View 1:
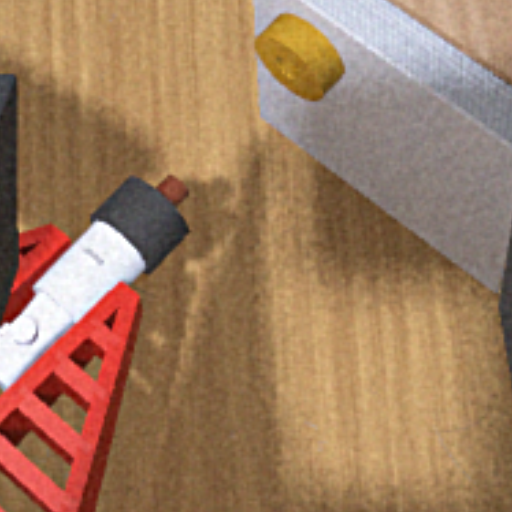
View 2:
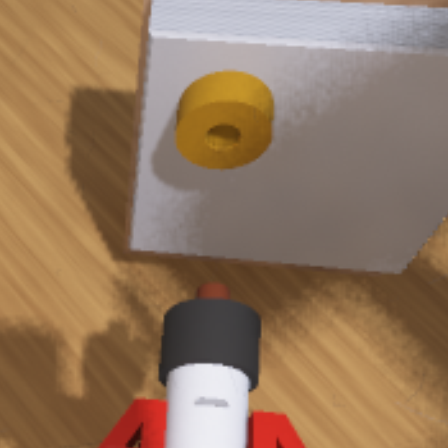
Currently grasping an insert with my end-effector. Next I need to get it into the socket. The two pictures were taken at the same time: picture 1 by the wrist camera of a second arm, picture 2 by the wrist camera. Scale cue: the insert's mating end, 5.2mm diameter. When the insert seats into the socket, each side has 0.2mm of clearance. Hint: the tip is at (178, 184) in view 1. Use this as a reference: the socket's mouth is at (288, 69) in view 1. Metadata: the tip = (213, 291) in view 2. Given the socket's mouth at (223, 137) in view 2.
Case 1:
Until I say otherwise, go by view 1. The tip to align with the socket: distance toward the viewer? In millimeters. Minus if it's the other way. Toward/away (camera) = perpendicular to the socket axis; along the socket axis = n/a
0.2
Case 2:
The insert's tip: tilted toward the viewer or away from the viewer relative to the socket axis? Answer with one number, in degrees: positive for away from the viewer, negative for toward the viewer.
0.1
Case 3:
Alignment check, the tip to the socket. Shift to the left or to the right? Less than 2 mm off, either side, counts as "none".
none
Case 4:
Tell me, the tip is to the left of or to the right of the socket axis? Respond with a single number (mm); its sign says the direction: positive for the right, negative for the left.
0.1
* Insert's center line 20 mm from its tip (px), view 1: (101, 265)
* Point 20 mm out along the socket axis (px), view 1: (215, 145)
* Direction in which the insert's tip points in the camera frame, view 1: [0.66, -0.68, 0.32]
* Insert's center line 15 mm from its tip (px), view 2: (207, 379)
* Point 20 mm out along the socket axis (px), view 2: (216, 236)
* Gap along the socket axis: 29.8 mm
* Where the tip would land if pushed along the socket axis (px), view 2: (222, 138)
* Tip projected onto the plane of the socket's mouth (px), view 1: (288, 69)
